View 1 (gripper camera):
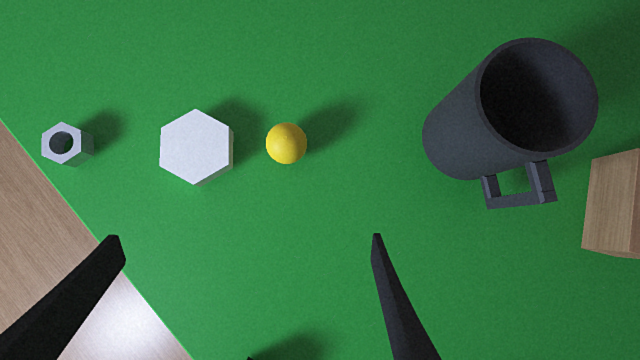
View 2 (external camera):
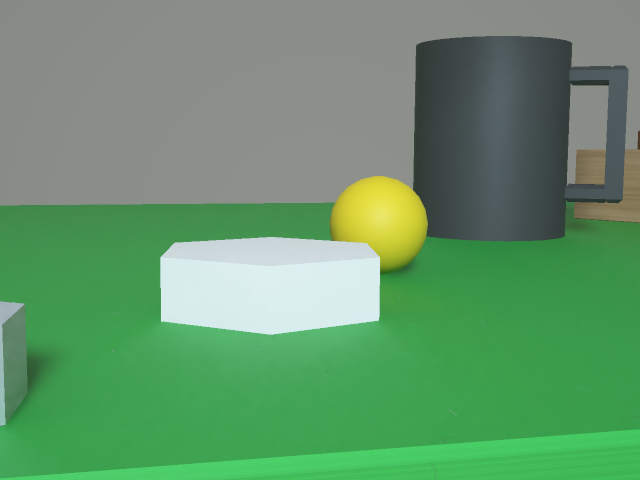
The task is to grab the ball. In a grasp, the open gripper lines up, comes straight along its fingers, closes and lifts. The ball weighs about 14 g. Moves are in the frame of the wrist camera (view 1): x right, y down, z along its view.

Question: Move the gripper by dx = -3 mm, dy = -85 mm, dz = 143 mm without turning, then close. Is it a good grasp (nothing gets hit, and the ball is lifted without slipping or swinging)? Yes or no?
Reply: No

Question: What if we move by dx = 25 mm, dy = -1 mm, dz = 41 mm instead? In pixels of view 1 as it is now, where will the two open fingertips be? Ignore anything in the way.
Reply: (223, 229) and (408, 228)

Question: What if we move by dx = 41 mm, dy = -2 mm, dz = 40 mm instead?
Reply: (254, 227) and (440, 226)

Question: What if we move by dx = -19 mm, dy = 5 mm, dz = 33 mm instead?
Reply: (124, 243) and (320, 241)
